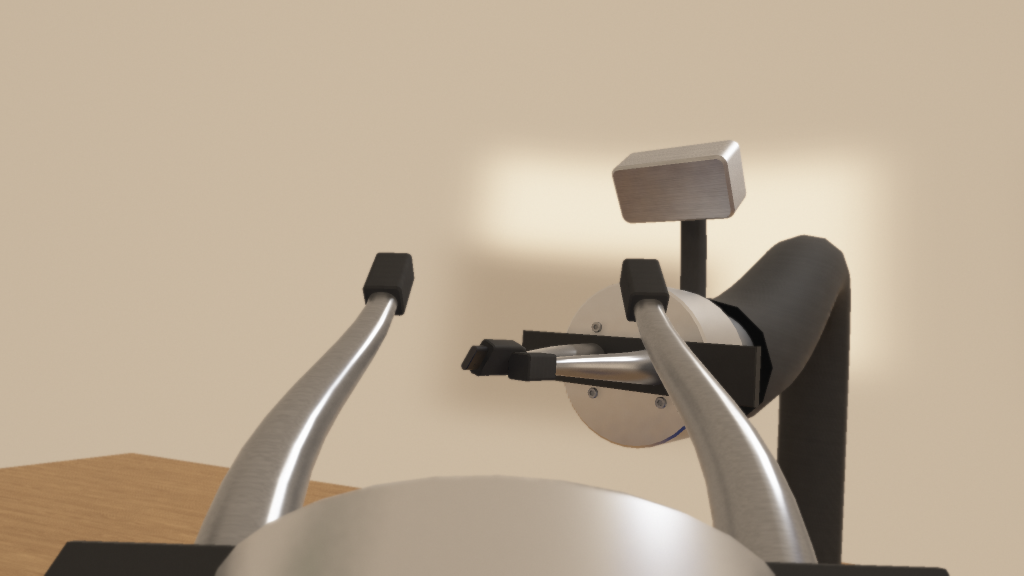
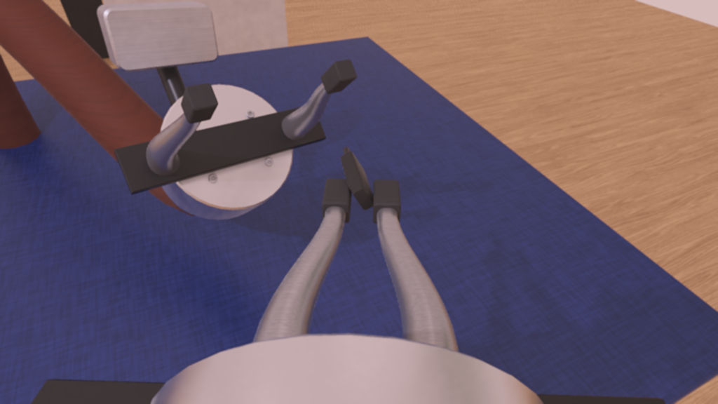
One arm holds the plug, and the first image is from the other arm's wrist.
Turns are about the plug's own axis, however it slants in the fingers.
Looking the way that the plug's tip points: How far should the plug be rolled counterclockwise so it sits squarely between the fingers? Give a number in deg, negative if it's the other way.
-29
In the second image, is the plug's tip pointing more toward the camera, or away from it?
Away
